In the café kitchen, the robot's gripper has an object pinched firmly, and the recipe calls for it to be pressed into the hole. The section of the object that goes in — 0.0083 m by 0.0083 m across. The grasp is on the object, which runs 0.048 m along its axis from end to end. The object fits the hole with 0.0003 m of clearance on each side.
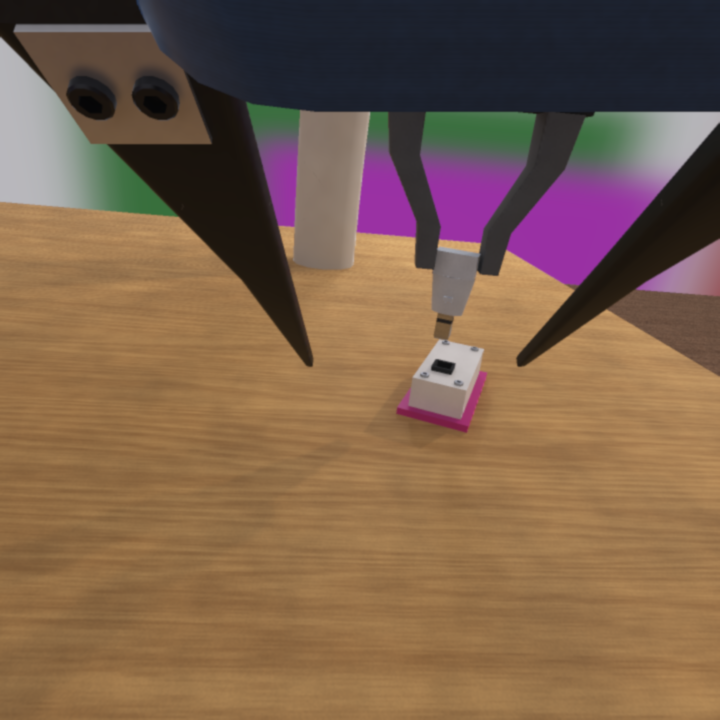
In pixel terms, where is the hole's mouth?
(443, 364)

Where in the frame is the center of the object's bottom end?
(441, 337)

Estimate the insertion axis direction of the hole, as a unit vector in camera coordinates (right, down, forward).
[-0.09, 0.91, 0.40]

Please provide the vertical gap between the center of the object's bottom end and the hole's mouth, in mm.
18.4 mm

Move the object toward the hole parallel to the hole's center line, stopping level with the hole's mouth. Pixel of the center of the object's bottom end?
(436, 367)

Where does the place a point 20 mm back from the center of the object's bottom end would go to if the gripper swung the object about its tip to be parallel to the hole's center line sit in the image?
(447, 303)

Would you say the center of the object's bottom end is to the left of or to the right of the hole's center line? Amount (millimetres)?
left, 3.8 mm

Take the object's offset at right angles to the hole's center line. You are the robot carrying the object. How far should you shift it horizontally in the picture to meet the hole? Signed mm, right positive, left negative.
+3.8 mm

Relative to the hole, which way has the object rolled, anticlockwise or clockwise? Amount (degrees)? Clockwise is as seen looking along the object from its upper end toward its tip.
Hard to tell from this view: somewhere between 14 degrees clockwise and 18 degrees anticlockwise. I'd look again from closer, or from another side.

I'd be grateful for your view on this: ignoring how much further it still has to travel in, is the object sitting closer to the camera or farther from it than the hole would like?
closer

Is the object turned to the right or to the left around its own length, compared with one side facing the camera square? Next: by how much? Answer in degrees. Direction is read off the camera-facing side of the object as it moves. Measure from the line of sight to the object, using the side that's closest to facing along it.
Can't tell exactly from this view: probably between 14 degrees left and 18 degrees right. I'd look again from closer, or from another side.

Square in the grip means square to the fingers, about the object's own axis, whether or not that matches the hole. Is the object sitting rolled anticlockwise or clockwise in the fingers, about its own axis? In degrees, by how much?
Hard to tell from this view: probably between 35 degrees clockwise and 3 degrees clockwise. A closer look or another angle would help.
